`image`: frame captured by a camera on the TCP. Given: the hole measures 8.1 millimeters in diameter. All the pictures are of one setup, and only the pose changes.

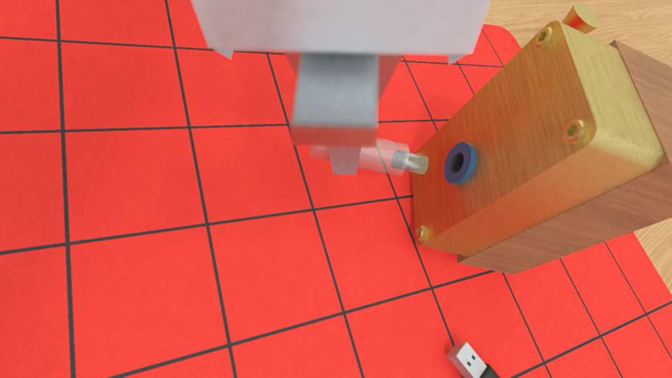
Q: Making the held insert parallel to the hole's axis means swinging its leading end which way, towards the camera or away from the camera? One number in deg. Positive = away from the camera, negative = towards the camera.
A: 5

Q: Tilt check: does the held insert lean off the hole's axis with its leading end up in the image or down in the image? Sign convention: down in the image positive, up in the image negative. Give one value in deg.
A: -3

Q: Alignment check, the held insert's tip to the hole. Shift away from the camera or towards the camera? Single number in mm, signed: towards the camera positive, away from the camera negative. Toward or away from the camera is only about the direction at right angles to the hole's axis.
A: 5.2

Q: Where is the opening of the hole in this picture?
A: [456, 162]

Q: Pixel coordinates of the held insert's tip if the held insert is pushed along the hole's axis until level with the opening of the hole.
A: [446, 171]

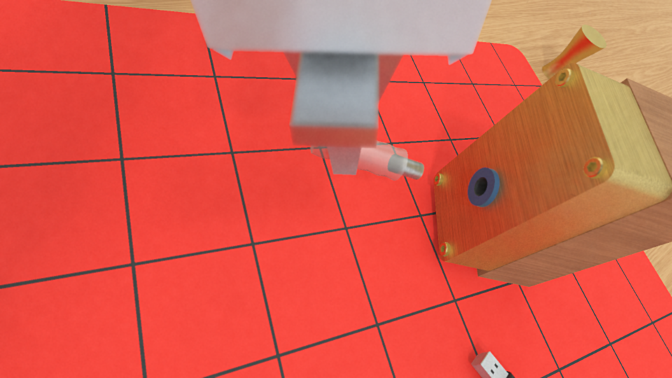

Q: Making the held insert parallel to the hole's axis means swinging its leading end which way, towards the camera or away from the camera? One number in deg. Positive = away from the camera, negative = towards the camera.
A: -2

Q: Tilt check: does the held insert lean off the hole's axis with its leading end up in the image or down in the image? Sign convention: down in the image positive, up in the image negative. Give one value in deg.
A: 2

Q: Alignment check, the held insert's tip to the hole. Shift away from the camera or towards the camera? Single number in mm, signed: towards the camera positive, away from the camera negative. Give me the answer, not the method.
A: 1.5

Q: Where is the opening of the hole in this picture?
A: [480, 186]

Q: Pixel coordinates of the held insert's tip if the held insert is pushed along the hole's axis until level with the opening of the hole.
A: [477, 188]

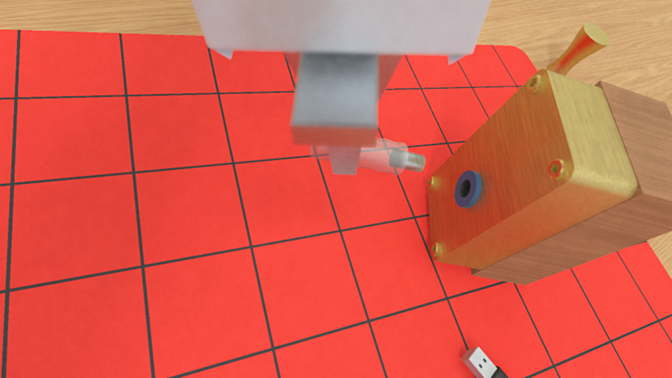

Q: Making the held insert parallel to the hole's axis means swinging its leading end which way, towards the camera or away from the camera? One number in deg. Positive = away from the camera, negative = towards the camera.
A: -6

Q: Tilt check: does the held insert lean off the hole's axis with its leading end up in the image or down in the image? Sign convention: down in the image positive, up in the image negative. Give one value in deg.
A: -2

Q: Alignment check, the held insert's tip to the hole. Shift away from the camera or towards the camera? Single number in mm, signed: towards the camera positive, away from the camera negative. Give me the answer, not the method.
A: -8.6

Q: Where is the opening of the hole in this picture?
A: [465, 188]

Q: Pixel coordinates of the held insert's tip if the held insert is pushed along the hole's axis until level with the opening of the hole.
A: [479, 178]

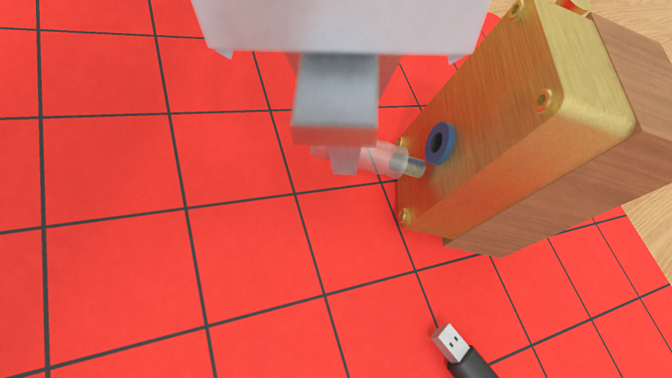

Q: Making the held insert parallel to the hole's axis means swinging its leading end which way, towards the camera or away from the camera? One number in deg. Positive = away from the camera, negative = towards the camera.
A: -1

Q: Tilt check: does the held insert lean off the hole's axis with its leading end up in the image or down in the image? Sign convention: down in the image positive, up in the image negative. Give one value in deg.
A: 1

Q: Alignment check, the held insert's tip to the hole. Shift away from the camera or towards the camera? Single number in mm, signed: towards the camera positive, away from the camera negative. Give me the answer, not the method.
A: 5.3

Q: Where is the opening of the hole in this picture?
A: [436, 142]

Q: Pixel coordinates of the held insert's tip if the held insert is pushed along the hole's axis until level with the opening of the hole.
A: [421, 169]

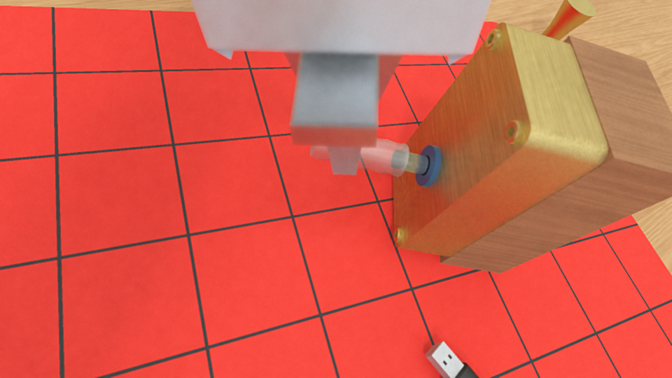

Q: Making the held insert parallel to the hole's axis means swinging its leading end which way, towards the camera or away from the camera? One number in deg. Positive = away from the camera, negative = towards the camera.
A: 0

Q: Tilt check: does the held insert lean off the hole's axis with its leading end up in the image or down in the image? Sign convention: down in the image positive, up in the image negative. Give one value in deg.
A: 0

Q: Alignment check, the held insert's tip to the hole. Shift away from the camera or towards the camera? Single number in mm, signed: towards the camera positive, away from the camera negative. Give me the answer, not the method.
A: 0.0

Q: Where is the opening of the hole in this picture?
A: [425, 165]

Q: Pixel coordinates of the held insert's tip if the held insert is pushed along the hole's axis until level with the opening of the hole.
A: [425, 165]

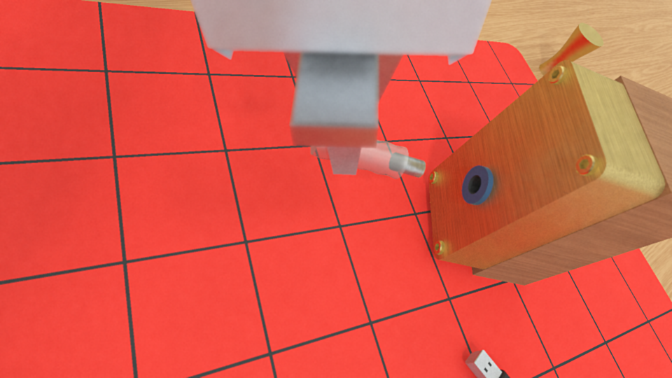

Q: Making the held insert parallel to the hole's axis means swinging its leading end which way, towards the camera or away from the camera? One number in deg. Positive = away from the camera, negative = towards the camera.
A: 0

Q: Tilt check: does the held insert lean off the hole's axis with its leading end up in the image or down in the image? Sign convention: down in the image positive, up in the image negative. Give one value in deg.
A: 0

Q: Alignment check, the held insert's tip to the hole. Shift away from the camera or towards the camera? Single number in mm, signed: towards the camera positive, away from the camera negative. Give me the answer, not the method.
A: 0.0

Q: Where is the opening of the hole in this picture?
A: [474, 184]

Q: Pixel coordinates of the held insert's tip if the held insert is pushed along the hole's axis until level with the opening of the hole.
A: [474, 184]

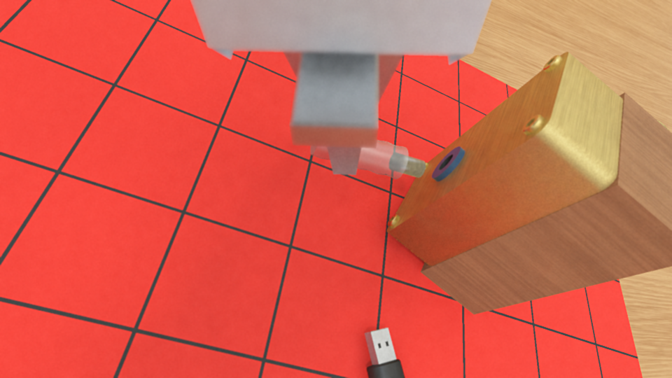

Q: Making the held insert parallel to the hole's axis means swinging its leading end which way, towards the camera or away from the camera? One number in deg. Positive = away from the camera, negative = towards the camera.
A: -19

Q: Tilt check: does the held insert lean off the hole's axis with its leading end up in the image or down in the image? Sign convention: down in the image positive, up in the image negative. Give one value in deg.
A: -20

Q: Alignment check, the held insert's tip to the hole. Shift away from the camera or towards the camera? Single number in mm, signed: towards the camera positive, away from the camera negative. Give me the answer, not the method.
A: -4.9

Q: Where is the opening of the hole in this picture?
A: [445, 162]

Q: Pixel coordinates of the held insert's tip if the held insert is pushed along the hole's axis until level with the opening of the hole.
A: [434, 179]

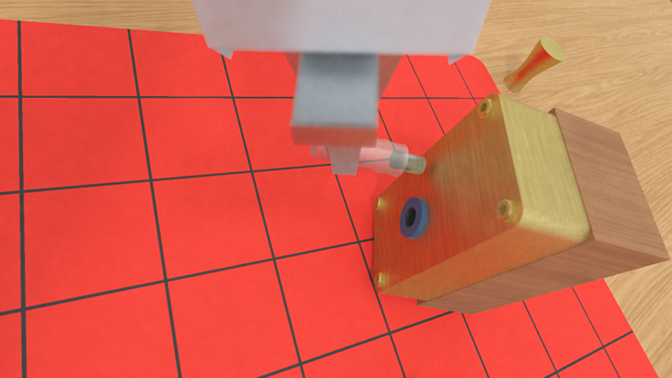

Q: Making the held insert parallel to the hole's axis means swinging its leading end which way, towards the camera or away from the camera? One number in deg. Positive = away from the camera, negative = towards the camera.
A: 1

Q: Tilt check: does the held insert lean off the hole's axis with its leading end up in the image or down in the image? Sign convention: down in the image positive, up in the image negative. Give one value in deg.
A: -2

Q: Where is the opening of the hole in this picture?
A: [410, 217]

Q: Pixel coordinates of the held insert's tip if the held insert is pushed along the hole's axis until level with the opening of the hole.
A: [422, 166]
